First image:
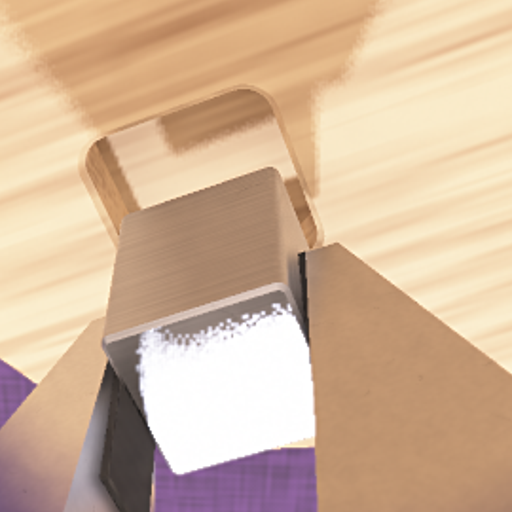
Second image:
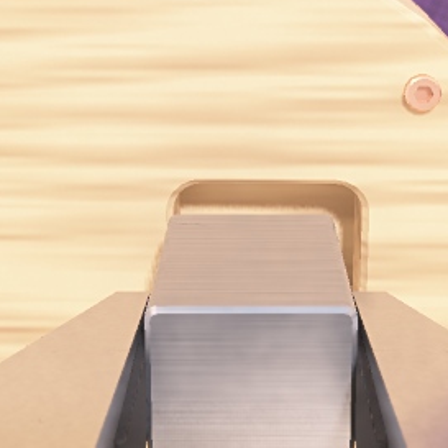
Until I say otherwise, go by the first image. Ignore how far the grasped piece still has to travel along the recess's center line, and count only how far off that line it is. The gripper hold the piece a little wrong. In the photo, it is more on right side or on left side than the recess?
Right side

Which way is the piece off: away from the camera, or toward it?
away

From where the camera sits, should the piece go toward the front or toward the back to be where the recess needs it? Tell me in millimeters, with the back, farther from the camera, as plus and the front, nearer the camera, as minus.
-2 mm

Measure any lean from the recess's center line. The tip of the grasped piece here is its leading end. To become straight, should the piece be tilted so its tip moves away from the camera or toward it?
It should be tilted so its tip moves away from the camera.

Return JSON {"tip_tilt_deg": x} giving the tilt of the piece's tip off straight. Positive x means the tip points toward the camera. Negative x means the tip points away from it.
{"tip_tilt_deg": 3}
